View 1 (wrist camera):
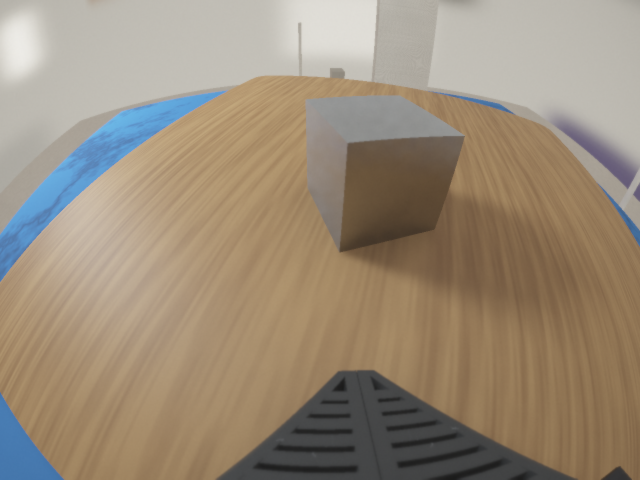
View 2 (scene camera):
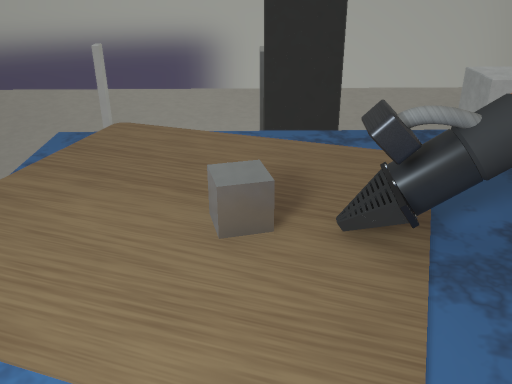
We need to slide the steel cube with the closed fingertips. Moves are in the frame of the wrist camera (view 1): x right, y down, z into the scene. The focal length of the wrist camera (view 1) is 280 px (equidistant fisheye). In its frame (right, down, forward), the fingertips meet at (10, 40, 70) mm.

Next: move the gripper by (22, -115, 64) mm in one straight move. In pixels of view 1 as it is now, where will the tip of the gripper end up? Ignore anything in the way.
(379, 99)

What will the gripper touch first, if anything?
The steel cube
